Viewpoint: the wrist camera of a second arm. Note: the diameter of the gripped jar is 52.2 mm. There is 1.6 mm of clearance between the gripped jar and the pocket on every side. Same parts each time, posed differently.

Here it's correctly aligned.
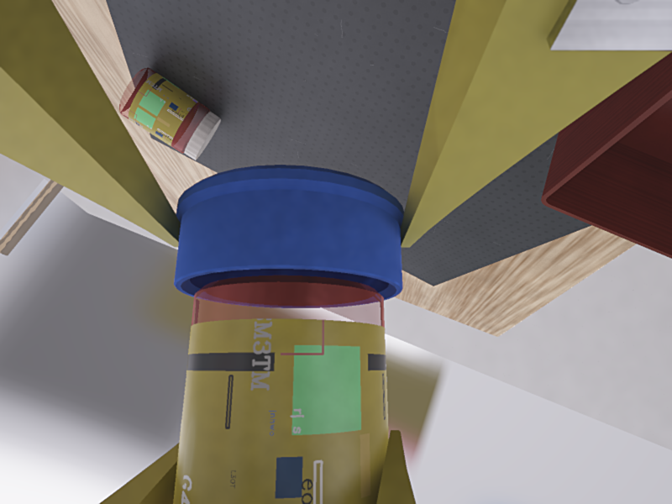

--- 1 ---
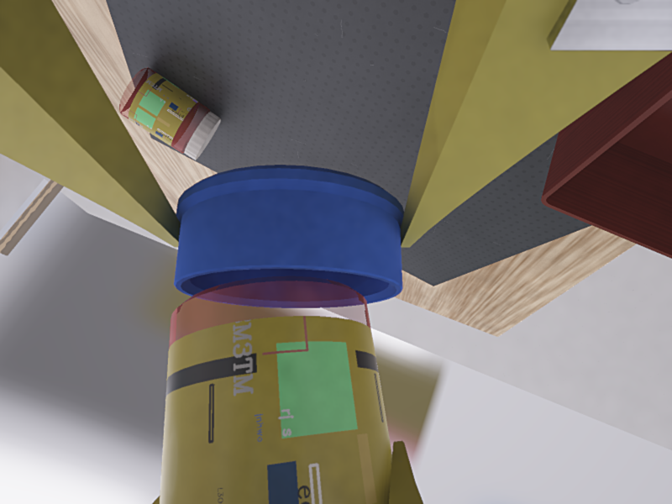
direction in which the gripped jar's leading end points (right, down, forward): [-0.12, -0.89, 0.43]
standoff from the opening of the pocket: 5.1 mm

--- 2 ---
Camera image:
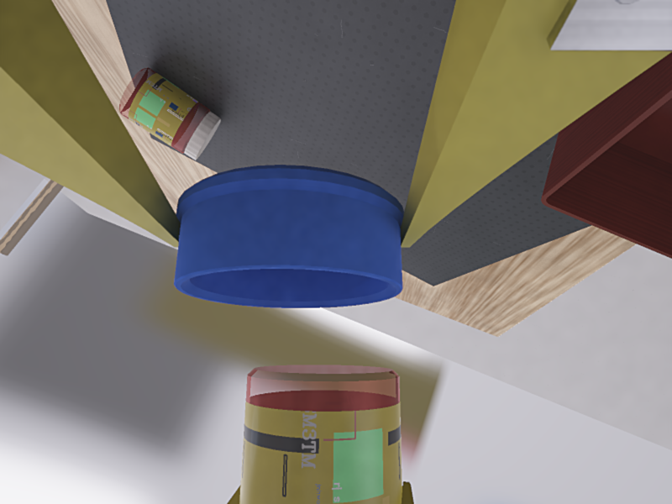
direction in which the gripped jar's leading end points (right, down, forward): [0.01, -0.97, 0.23]
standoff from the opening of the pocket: 20.8 mm

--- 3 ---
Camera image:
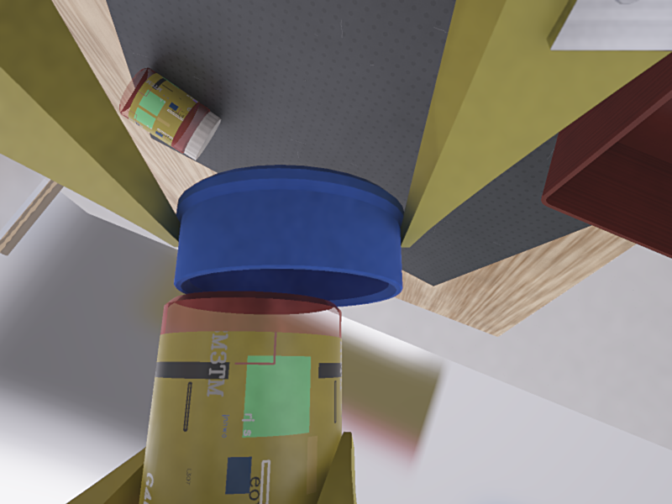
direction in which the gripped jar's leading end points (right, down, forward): [0.01, -0.96, 0.28]
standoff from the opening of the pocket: 2.0 mm

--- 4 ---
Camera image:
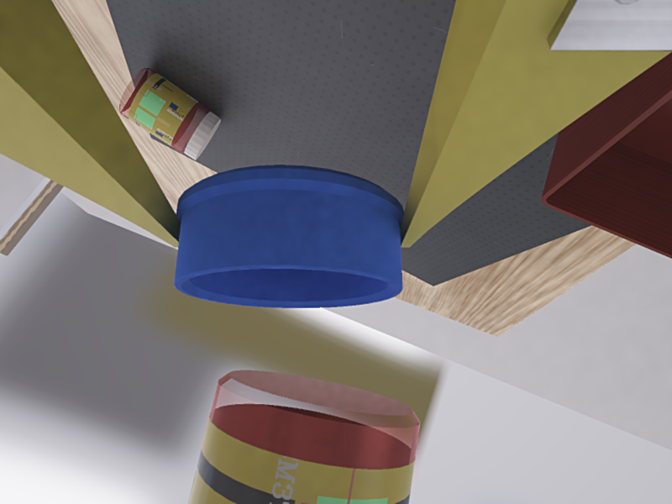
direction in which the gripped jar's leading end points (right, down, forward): [0.19, -0.96, 0.21]
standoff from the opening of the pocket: 26.0 mm

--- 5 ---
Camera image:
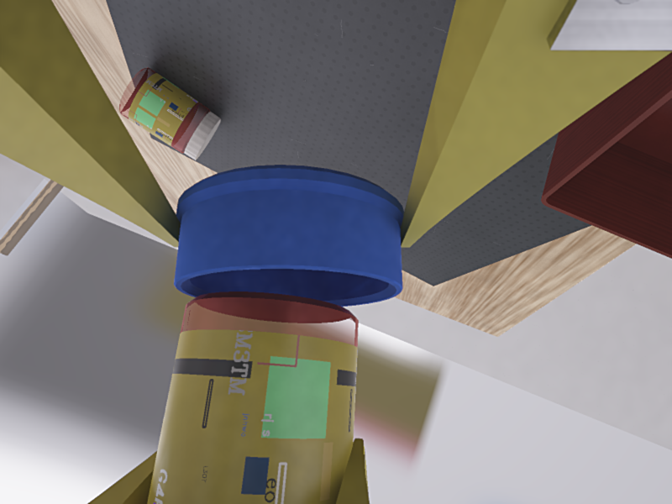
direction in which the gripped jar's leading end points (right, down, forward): [0.07, -0.94, 0.33]
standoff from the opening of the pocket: 3.3 mm

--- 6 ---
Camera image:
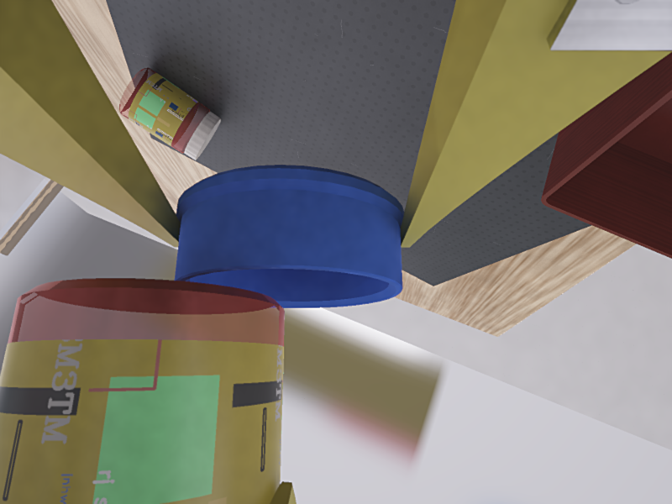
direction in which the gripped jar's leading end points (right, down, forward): [-0.01, -0.96, 0.28]
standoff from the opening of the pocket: 6.0 mm

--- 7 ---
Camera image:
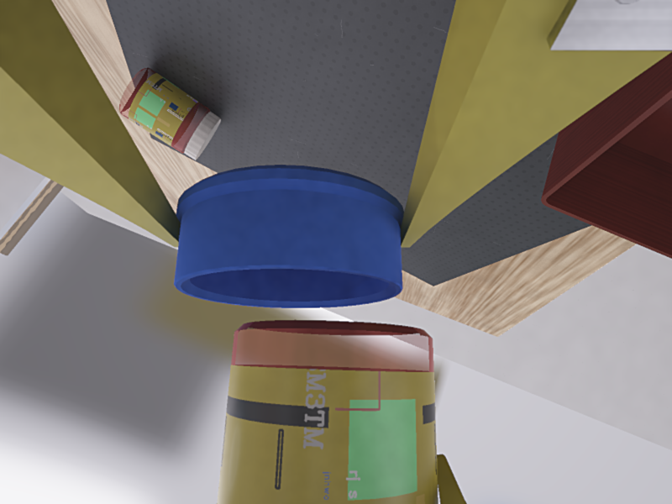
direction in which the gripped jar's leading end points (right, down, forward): [0.03, -0.96, 0.27]
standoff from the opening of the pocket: 10.4 mm
